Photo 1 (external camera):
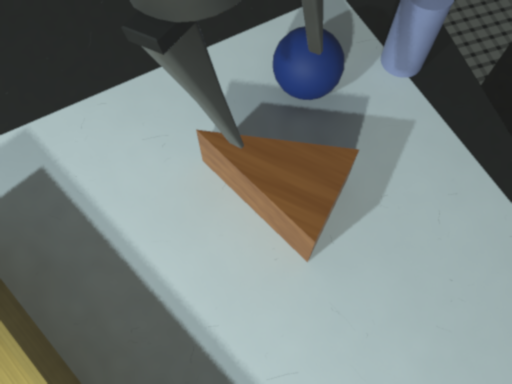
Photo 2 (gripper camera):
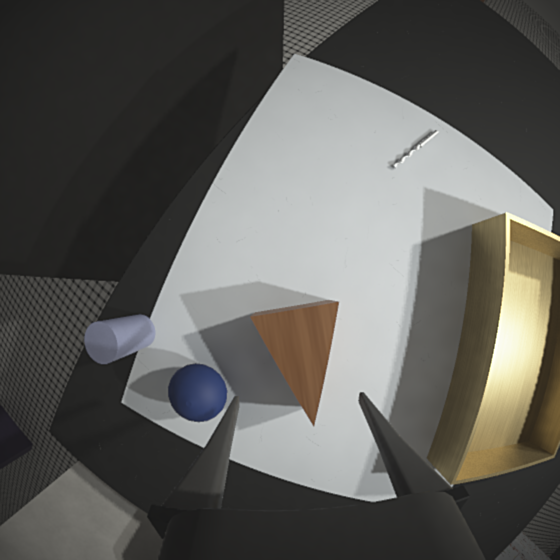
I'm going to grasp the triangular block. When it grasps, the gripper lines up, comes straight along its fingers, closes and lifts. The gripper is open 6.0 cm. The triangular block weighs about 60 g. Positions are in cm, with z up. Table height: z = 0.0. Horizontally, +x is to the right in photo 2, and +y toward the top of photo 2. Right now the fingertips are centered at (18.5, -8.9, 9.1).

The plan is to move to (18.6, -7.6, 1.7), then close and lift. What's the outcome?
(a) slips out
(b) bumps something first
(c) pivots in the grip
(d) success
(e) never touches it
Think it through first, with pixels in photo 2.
Open fingertips: (253, 346) and (333, 344)
Their height above the table: 1.7 cm
Way in: clear.
The fingers overlap it by 2.3 cm from their tips.
Width at the pads: 4.2 cm
Once gripped, the pads press on it about 20° from head-on.
Weight: about 60 g
Center of mass: (299, 346)
The pads can hold that.
Answer: d
